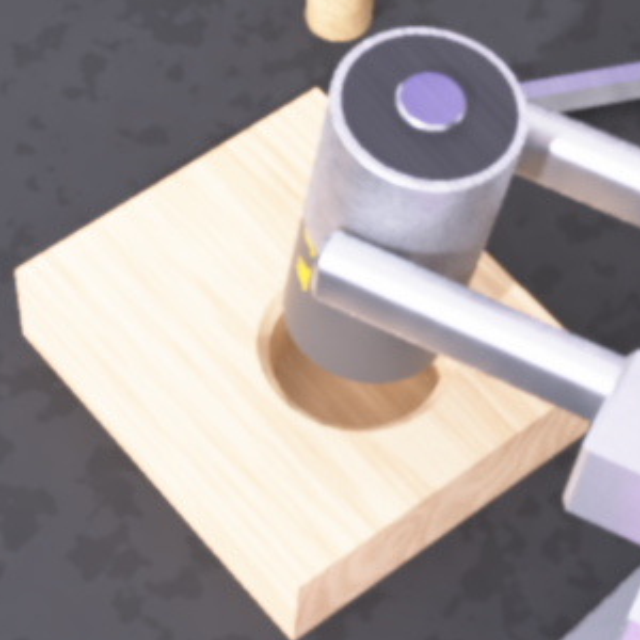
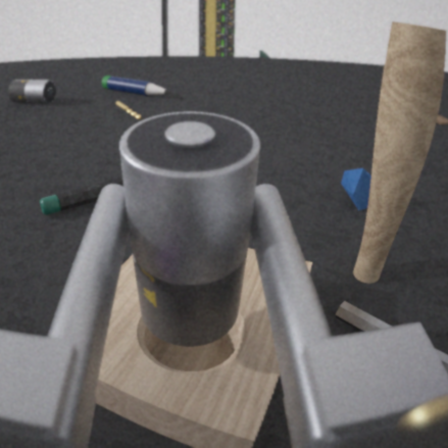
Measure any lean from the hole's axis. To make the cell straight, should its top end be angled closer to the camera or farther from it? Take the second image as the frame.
It should be angled farther from the camera.

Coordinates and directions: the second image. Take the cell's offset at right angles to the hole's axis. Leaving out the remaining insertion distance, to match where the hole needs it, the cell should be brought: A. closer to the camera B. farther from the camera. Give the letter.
B

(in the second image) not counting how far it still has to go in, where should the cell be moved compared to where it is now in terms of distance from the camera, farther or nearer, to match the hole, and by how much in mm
farther, 1 mm
